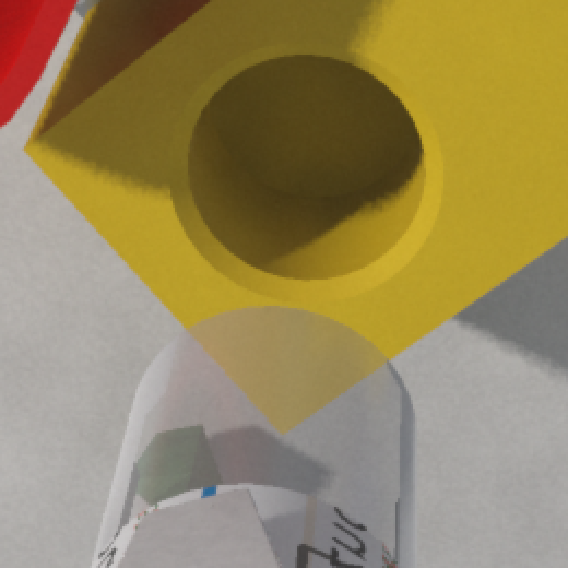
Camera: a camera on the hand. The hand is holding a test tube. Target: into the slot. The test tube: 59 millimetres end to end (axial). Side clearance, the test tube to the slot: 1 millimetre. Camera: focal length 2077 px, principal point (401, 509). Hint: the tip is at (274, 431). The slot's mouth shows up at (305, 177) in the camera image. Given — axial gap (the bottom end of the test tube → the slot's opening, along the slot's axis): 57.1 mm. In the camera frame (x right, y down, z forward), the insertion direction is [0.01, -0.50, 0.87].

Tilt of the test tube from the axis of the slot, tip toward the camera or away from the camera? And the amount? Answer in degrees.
0°

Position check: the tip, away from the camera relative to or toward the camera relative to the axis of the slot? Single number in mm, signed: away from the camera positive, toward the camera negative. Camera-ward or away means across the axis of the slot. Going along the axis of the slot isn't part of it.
0

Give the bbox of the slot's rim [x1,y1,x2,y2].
[186, 60, 425, 287]

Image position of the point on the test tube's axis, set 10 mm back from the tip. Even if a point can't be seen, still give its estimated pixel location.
(266, 493)

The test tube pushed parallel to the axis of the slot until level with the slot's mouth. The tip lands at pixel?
(307, 173)
